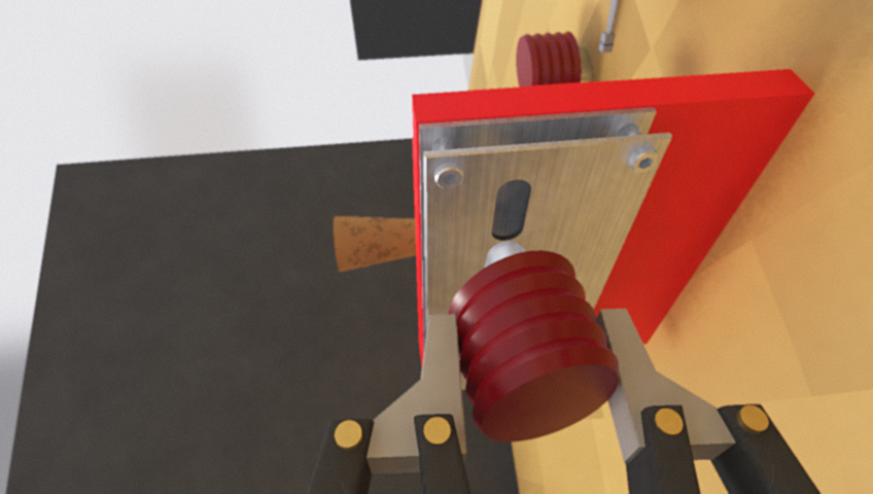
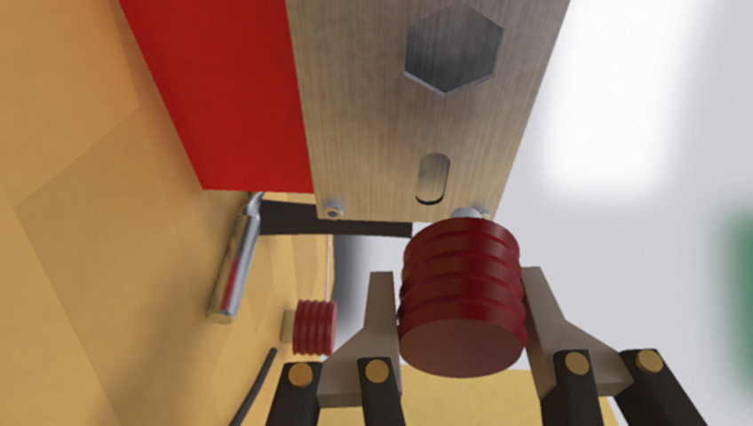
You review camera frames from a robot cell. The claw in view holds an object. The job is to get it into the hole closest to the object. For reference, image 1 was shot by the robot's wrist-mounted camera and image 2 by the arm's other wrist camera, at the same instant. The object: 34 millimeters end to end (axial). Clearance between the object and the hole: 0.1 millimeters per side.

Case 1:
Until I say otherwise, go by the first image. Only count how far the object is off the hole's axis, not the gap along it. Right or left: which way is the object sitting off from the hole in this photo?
left
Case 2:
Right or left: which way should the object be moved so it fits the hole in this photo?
right
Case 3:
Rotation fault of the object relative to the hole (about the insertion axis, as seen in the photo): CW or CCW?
CW
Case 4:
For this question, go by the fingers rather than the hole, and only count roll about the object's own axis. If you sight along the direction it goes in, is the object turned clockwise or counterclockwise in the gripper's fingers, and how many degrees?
Clockwise, 4.5 degrees
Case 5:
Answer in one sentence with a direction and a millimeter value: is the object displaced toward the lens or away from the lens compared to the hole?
It is displaced 2.0 mm toward the lens.
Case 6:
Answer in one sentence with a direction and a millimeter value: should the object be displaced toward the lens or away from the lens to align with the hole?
It should be displaced 2.0 mm away from the lens.
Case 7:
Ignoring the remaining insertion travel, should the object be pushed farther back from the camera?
Yes.
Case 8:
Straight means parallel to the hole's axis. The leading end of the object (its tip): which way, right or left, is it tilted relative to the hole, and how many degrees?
Left, 4.8°
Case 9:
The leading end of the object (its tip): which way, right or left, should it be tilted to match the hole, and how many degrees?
Right, 4.8°
